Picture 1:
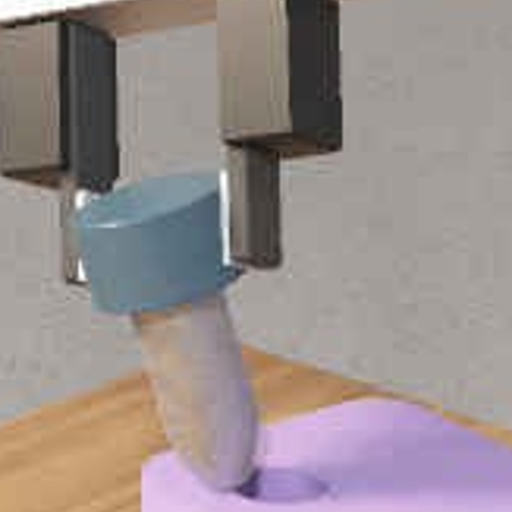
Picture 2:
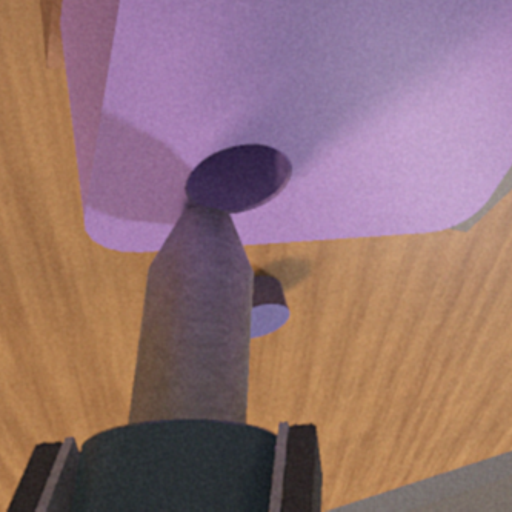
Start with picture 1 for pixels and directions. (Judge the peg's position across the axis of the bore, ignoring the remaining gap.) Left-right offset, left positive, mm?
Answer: 9 mm
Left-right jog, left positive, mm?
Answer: -9 mm
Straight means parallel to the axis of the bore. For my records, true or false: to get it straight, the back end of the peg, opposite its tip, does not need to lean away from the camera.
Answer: True
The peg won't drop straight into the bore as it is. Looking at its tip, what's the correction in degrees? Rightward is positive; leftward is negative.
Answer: -17°
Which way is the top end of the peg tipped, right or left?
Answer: It's tipped left.
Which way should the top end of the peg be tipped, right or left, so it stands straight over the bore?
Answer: It should be tipped right.
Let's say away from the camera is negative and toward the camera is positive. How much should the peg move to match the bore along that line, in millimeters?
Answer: -2 mm
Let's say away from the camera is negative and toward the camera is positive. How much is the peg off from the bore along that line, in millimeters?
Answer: +2 mm
